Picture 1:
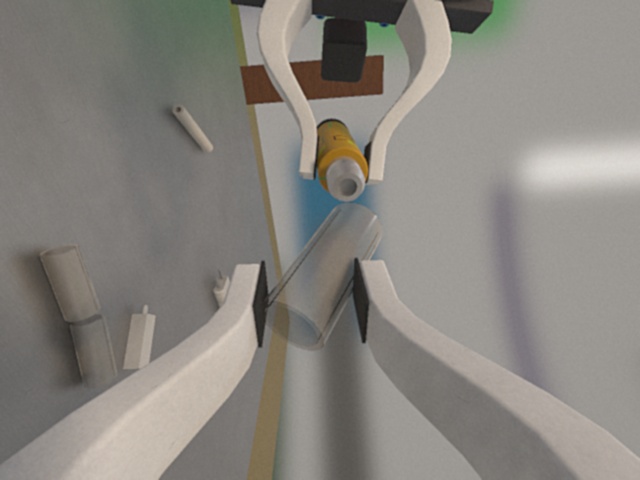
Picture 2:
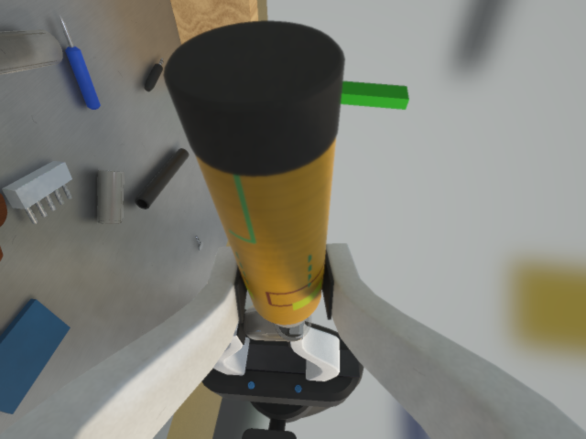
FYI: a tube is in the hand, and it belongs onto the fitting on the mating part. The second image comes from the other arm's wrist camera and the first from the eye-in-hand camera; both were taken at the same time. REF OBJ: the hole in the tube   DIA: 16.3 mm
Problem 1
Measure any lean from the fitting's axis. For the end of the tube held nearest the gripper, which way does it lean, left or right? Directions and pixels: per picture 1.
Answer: left

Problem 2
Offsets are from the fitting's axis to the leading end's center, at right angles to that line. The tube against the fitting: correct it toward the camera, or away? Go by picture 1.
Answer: toward the camera

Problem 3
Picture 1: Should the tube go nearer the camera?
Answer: Yes

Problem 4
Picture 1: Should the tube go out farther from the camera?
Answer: No

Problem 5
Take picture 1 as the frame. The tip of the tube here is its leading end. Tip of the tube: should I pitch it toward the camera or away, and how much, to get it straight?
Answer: Away, 3°

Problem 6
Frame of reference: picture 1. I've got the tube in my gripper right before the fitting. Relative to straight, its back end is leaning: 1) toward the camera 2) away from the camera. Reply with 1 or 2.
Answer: 2
